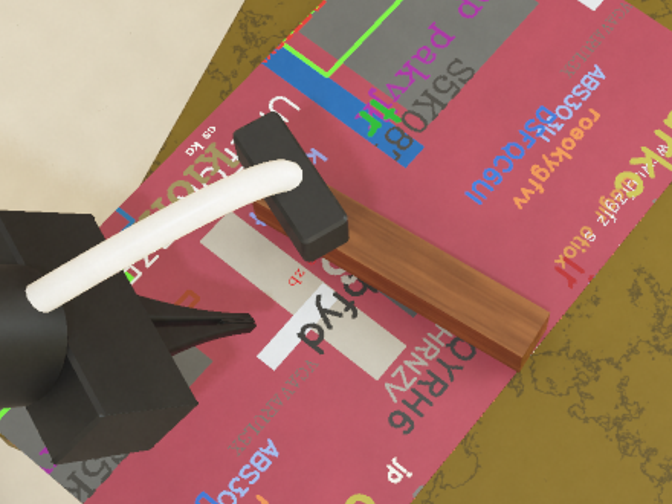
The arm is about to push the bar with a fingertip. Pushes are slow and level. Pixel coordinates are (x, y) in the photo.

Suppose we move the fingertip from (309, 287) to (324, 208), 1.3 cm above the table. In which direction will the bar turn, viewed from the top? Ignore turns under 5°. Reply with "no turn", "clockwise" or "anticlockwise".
clockwise
